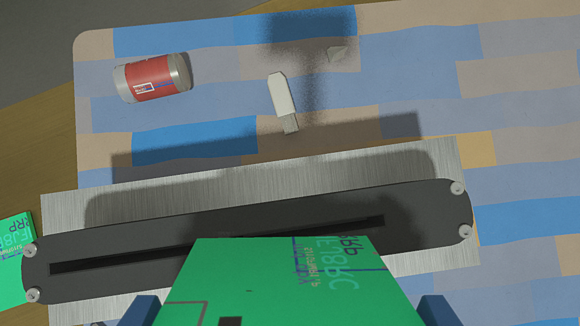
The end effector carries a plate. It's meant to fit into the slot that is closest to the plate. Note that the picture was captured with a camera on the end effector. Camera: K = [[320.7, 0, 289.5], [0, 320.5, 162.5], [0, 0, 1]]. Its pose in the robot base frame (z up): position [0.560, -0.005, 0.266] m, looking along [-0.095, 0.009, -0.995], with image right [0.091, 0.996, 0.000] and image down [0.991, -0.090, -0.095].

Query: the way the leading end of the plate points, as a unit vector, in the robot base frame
[-0.31, -0.03, -0.95]
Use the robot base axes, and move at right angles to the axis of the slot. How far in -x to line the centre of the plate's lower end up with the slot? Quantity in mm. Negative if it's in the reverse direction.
2
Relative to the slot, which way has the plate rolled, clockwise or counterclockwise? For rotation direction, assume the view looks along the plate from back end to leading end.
clockwise
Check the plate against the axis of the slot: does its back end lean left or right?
right
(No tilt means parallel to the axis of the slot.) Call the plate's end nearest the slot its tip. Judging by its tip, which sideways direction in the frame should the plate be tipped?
Right
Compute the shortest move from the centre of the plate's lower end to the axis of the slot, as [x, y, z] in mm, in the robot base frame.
[-1.8, 11.2, 0.0]
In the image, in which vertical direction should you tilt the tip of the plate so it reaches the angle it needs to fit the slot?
Down
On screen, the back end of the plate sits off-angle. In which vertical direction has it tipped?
Down
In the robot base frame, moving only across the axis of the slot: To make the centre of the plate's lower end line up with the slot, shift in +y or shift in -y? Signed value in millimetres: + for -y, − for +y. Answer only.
-11
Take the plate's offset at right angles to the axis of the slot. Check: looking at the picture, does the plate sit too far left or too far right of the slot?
Too far left
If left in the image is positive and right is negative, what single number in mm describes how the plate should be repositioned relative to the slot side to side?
-11 mm
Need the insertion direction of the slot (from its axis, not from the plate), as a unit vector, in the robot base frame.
[0.00, 0.00, -1.00]
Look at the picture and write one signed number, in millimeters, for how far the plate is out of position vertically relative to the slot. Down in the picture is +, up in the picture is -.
+3 mm
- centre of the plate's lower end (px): (282, 242)
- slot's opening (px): (308, 231)
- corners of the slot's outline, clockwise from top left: (230, 237), (383, 214), (385, 225), (231, 248)
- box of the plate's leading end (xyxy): [197, 235, 366, 248]
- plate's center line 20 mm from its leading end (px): (284, 268)
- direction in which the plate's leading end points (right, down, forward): [-0.05, -0.21, 0.98]
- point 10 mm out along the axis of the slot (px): (309, 234)
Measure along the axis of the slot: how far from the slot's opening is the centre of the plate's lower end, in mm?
Unclear when looking along the axis: roughly 3 to 19 mm. A side view would settle it.
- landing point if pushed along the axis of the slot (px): (283, 238)
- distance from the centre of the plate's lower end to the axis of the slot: 11 mm
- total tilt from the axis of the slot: 18°
